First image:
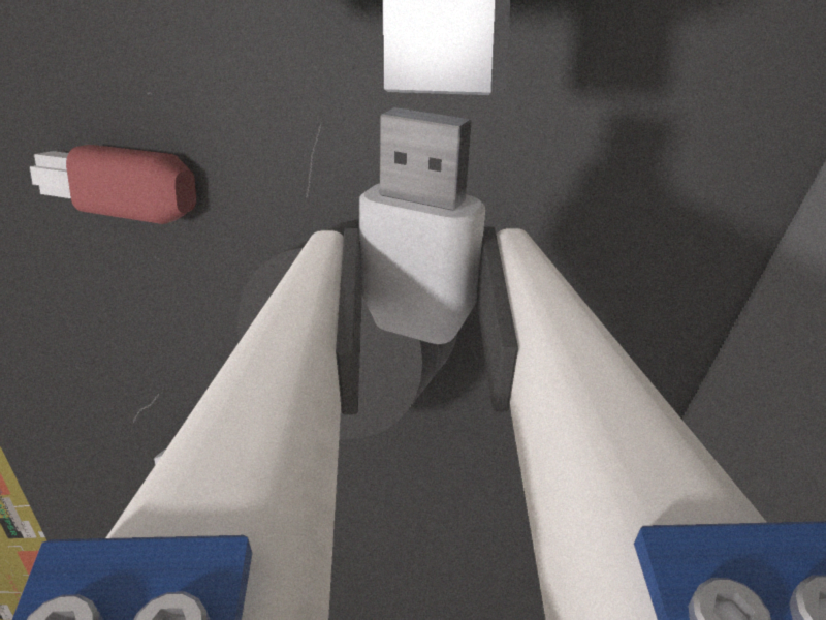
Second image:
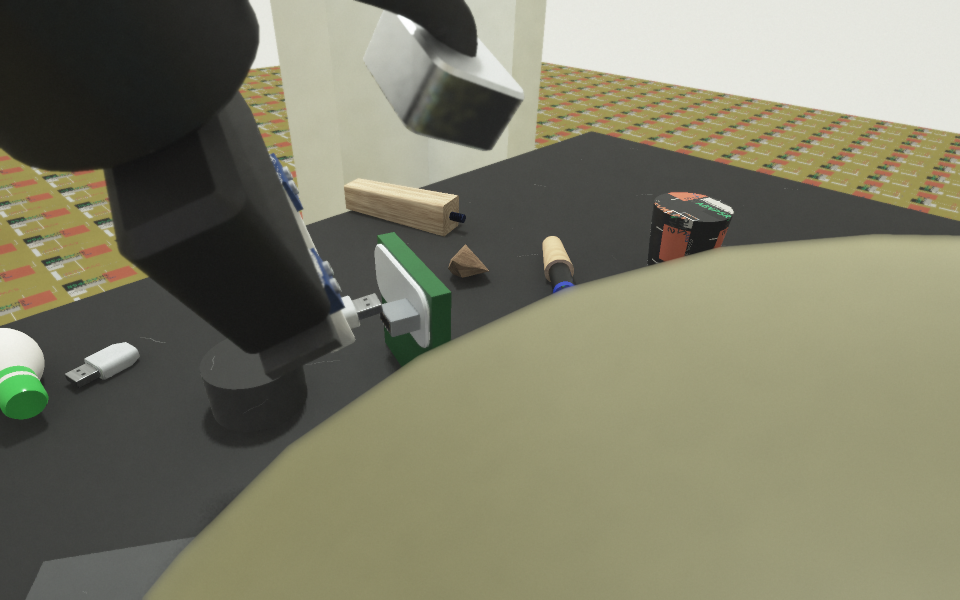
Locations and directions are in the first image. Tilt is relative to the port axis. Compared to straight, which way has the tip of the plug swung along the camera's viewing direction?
Toward the camera
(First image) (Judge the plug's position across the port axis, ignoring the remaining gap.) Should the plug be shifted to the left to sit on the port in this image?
No
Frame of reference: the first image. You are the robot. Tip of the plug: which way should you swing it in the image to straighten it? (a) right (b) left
b
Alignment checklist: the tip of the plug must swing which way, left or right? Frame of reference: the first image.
left
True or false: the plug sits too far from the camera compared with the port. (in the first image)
False
